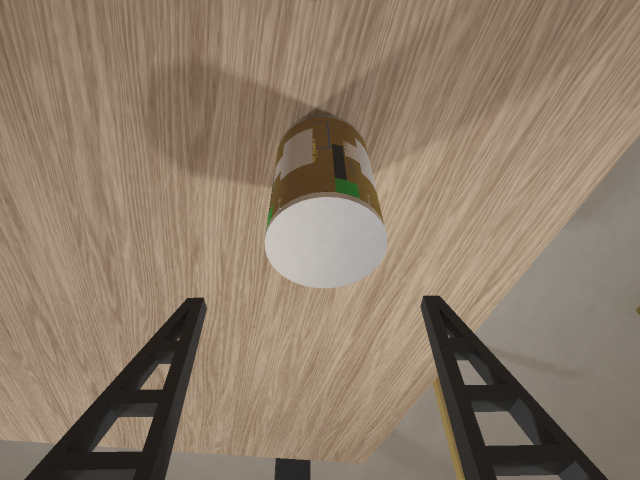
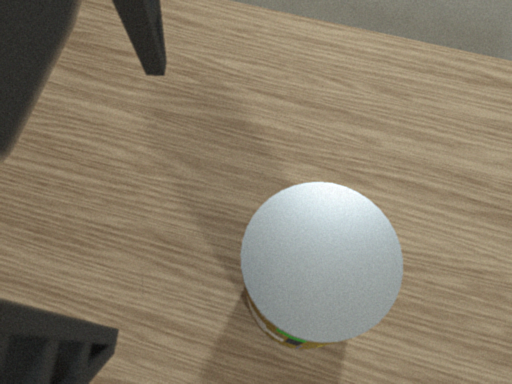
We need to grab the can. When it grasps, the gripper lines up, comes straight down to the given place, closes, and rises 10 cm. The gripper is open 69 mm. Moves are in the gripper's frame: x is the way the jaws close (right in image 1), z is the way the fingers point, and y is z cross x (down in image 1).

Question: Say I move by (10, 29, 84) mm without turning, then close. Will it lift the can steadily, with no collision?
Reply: No.
